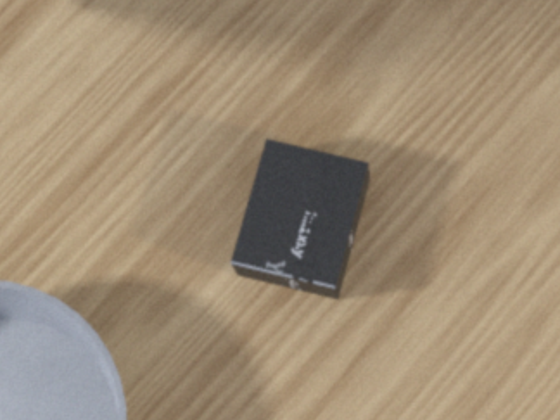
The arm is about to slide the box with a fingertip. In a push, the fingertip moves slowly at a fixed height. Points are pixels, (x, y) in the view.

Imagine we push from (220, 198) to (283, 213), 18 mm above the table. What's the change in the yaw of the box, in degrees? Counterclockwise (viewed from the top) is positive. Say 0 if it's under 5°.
0
